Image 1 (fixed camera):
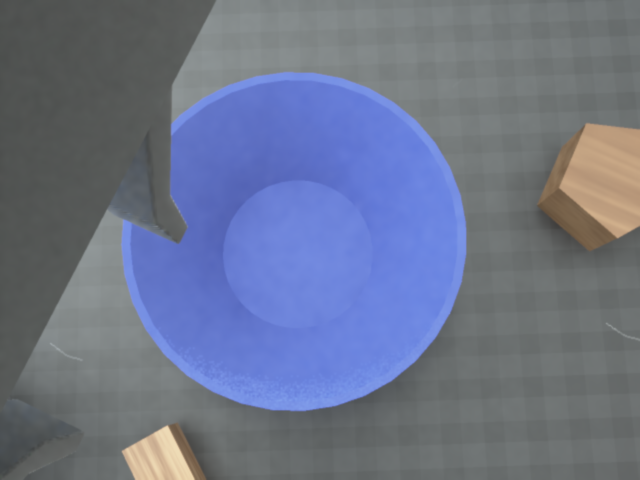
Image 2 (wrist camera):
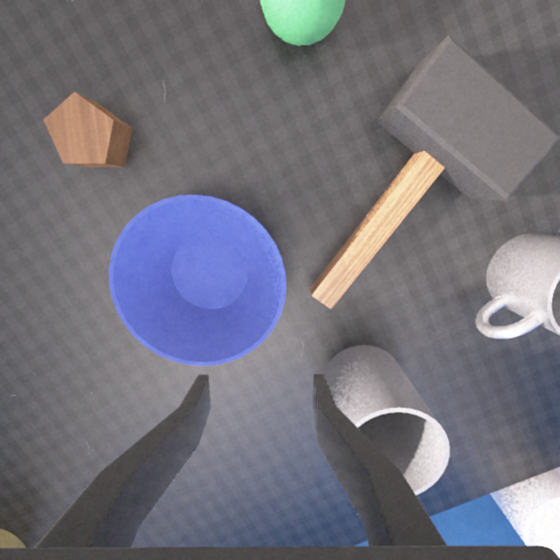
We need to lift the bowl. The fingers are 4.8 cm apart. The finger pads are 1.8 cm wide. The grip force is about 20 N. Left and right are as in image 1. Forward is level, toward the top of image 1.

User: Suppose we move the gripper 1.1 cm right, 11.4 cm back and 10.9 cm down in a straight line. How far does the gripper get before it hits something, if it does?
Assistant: All the way
